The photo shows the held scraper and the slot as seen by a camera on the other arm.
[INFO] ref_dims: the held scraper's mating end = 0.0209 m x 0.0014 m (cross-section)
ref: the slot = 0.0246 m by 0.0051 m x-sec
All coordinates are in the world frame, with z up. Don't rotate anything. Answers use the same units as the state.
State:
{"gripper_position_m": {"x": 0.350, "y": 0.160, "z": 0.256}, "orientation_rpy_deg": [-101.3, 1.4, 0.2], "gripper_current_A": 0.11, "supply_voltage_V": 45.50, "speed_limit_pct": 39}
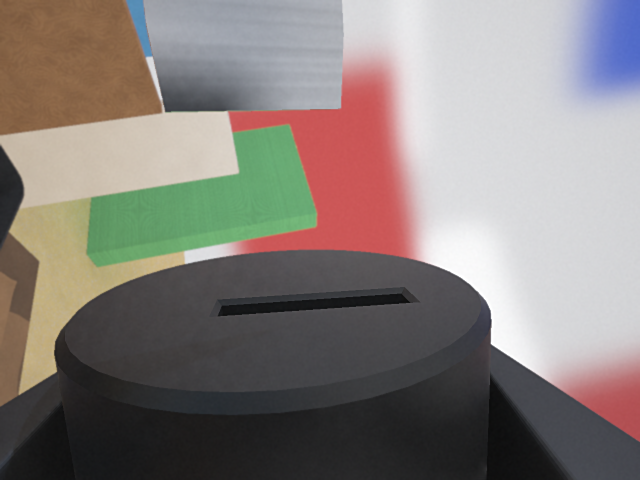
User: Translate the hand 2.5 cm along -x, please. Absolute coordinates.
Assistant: {"x": 0.325, "y": 0.160, "z": 0.256}
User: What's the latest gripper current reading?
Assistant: 0.11 A
